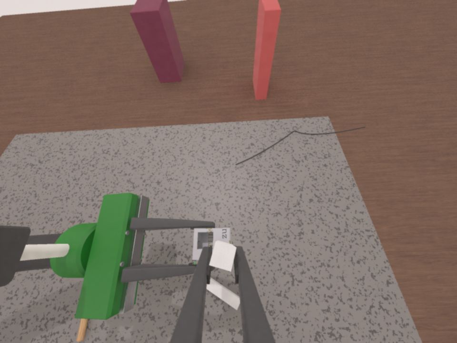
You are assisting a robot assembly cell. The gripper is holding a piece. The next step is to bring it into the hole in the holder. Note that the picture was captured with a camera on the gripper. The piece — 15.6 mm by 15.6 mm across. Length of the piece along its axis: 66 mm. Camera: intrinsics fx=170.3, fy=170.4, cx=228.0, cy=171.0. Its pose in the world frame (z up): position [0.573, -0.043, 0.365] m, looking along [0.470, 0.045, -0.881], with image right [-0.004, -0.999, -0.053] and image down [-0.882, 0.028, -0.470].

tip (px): (222, 250)
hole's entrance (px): (205, 240)
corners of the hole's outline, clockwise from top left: (197, 232), (213, 232), (212, 249), (197, 249)
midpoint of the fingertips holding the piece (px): (222, 249)
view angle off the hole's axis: 11°
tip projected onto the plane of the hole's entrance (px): (223, 249)
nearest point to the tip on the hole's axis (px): (205, 240)

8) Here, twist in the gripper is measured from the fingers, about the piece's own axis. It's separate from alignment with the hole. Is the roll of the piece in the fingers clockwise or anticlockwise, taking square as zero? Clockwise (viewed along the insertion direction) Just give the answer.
clockwise

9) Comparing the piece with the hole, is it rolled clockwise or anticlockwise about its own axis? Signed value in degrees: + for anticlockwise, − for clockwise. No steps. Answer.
-15

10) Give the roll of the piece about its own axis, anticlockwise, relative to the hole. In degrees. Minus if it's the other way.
-15

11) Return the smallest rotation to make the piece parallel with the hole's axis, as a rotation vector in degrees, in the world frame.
[-6, 0, -1]

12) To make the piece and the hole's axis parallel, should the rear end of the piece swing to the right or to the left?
left

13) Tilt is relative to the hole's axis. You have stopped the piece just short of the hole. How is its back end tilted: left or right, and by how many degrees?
Right, 6°

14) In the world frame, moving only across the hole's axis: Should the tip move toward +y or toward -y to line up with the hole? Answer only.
+y

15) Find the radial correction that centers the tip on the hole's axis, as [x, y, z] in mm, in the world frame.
[9.5, 19.8, 0.8]

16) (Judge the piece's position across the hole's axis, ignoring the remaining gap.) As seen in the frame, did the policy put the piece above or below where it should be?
Below

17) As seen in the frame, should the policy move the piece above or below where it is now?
Above
